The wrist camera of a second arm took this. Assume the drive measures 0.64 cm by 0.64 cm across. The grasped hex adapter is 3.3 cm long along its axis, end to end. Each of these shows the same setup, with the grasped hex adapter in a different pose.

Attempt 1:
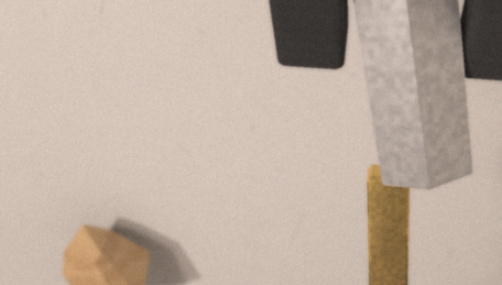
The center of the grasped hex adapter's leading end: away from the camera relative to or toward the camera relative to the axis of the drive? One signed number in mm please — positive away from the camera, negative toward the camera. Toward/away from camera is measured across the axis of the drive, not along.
-3.0
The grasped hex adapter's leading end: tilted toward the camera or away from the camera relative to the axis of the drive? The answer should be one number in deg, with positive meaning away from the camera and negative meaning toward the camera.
1
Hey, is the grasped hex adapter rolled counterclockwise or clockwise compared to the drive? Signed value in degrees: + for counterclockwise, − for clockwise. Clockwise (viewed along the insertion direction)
0

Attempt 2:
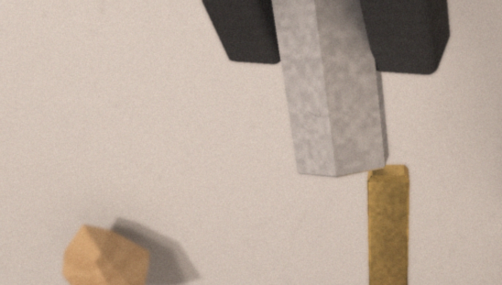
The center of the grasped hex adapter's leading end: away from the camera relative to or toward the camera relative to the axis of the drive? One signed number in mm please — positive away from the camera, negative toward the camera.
-0.9
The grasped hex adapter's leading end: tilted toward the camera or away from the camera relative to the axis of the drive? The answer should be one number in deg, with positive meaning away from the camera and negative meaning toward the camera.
-7
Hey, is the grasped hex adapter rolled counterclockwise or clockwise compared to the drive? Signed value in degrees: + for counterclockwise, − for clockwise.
-4

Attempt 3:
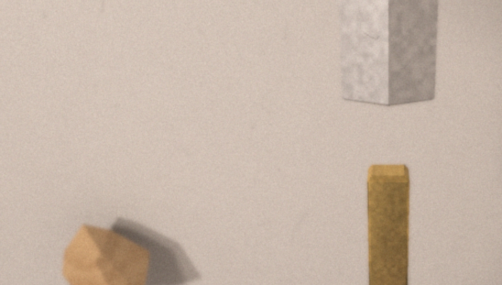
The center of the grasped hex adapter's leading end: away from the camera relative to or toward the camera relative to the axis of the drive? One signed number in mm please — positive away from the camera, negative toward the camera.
0.0
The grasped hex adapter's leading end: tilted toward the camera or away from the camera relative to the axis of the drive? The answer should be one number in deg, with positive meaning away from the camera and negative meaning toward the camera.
0
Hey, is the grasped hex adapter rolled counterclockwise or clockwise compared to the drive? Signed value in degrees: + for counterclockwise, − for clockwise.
0

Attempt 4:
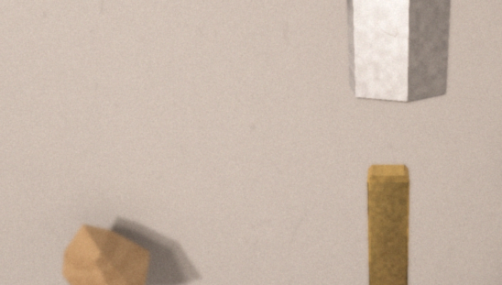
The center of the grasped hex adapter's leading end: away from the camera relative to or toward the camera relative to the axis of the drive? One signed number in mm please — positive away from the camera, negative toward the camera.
0.2
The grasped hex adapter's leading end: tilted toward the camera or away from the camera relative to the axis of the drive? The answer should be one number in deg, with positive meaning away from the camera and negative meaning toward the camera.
0
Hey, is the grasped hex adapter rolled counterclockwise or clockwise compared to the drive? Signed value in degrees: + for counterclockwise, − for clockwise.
10

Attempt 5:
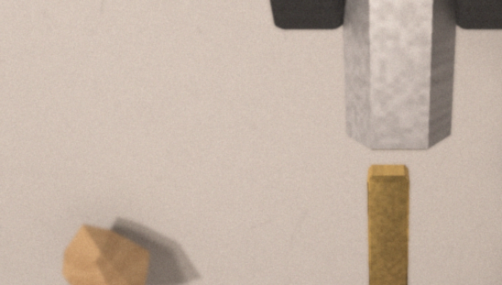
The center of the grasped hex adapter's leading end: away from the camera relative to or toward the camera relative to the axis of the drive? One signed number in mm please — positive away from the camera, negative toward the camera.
-4.1
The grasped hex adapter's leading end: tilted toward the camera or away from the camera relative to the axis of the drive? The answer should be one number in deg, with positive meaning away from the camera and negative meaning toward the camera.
0
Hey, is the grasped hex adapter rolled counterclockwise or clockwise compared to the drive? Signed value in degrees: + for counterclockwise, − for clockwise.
-30

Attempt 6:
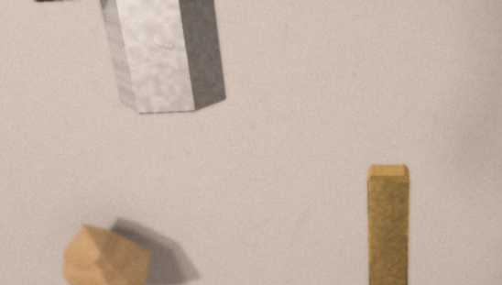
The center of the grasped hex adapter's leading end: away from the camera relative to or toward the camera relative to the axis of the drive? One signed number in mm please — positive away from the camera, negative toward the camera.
6.7
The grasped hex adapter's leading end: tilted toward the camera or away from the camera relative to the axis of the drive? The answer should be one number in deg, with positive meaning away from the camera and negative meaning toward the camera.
0

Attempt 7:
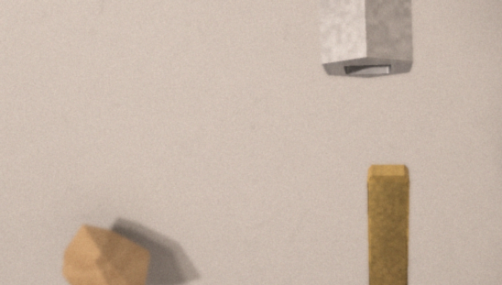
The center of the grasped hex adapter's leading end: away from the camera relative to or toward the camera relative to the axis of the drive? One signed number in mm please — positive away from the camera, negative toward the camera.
2.5
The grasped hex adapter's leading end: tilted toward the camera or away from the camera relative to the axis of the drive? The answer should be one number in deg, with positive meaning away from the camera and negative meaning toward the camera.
-21
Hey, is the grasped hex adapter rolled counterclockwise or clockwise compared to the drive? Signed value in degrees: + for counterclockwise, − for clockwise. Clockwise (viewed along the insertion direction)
1
